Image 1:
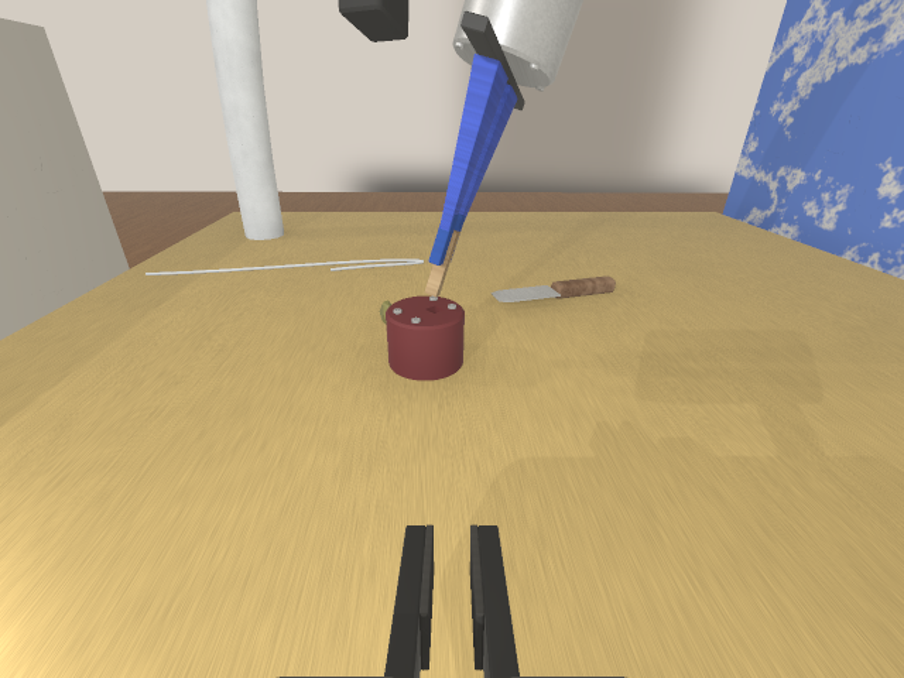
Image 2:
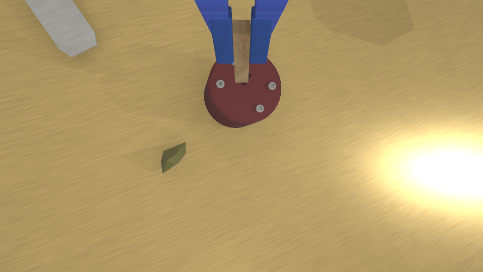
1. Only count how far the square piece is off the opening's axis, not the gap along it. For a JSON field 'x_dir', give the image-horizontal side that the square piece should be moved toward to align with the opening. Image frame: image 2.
right

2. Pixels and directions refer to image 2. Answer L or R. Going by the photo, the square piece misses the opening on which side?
L

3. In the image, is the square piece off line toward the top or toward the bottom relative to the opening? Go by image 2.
Toward the bottom

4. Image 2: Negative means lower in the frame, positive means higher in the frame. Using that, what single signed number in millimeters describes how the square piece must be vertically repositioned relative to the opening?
+2.9 mm

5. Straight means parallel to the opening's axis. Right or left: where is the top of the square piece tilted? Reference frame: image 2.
left

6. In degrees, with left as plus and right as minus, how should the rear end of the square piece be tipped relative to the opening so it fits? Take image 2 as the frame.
-13°

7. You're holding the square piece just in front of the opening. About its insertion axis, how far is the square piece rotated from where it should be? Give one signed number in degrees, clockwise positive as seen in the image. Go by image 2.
-28°

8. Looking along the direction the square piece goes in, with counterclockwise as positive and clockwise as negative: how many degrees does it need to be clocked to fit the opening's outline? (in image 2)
-28°

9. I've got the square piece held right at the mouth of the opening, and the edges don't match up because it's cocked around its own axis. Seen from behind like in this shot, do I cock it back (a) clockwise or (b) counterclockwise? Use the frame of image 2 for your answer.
a

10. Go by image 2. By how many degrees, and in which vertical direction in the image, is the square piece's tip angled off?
14° down

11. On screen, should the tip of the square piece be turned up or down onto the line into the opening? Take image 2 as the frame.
up

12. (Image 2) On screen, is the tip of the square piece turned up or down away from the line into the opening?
down
